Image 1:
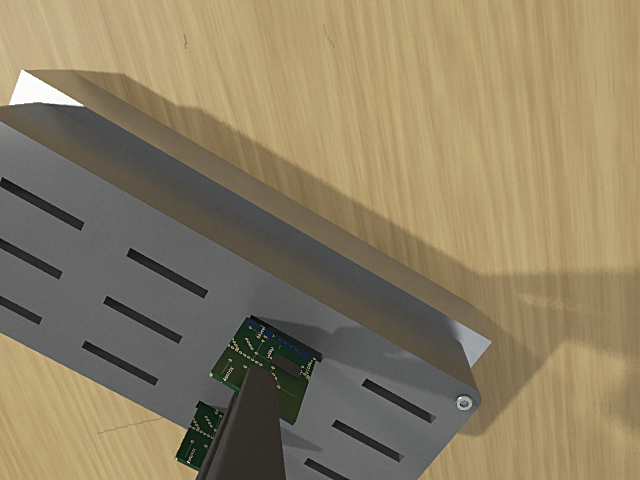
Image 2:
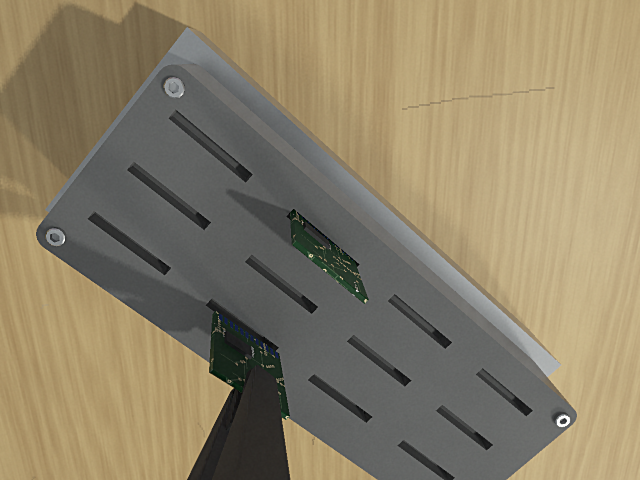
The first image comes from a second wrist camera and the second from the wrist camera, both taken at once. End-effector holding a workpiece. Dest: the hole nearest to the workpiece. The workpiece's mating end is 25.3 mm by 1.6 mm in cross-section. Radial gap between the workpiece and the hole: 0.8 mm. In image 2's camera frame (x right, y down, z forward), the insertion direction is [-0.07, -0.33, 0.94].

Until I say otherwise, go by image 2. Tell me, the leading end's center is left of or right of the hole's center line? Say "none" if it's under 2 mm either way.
none

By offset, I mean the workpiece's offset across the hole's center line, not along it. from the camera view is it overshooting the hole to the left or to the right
to the right

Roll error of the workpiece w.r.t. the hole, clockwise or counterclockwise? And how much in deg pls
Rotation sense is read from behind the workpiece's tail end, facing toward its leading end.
0°

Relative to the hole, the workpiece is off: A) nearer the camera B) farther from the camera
B

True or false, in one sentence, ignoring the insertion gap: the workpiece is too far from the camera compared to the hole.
True, it is too far from the camera.
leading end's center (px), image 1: [280, 339]
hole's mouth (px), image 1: [286, 339]
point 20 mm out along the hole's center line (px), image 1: [276, 374]
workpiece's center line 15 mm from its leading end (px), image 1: [268, 365]
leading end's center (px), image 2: [246, 334]
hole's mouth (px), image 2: [242, 326]
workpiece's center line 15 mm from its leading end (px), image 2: [248, 361]
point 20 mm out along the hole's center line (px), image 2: [237, 361]
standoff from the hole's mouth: 2.2 mm
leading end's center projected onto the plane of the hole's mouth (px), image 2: [247, 330]
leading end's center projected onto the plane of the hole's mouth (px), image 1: [281, 335]
